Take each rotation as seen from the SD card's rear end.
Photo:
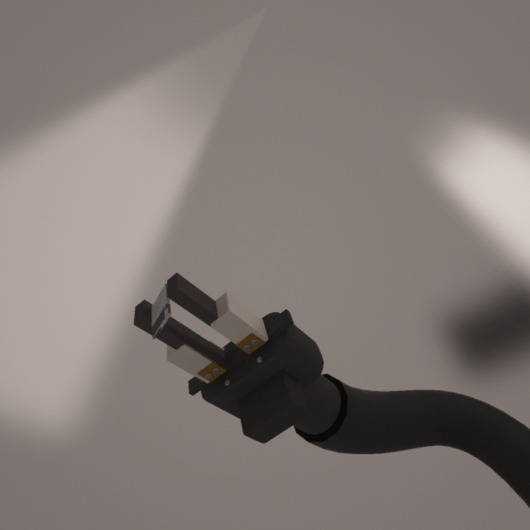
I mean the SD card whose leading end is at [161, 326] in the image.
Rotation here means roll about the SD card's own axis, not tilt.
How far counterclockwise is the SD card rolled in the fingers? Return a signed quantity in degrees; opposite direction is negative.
-18
